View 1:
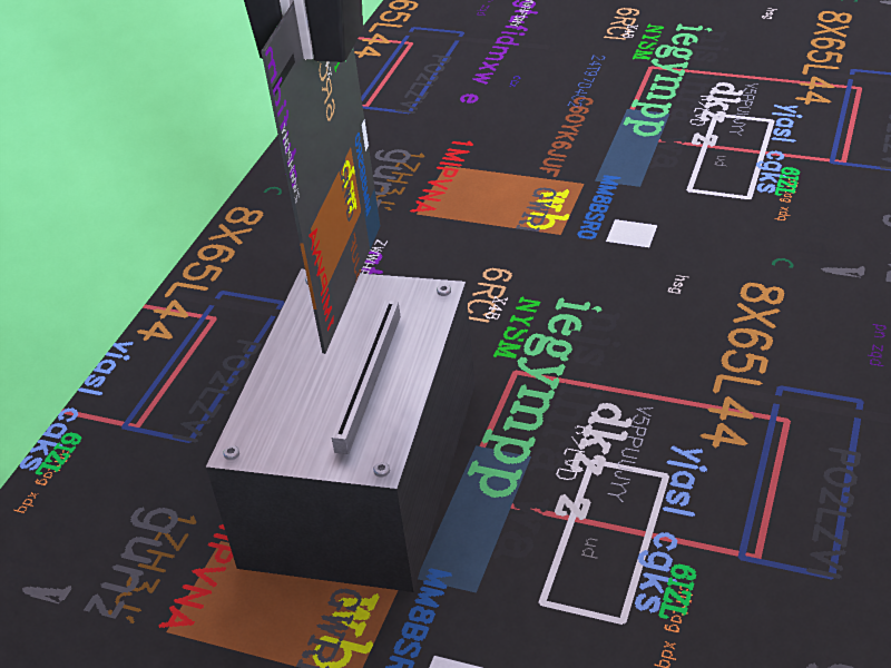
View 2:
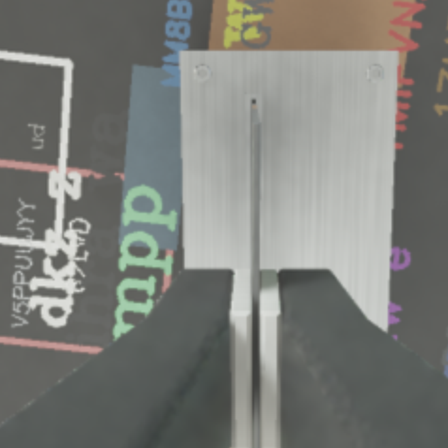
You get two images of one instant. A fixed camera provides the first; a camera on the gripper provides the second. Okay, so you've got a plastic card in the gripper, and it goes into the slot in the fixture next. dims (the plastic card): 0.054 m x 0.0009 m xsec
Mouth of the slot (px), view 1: [366, 365]
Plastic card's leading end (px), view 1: [353, 286]
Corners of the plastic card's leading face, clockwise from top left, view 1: [376, 229], [379, 229], [327, 350], [323, 350]
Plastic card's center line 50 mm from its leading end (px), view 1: [325, 127]
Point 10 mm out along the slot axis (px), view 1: [362, 339]
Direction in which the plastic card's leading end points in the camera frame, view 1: [0.09, 0.75, 0.66]
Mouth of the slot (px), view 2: [253, 211]
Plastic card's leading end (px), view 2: [254, 230]
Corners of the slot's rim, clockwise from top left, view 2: [251, 103], [256, 103], [256, 312], [251, 312]
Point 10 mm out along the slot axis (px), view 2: [253, 217]
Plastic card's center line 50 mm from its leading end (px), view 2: [255, 283]
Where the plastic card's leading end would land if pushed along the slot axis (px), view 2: [254, 211]
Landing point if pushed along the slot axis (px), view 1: [366, 365]
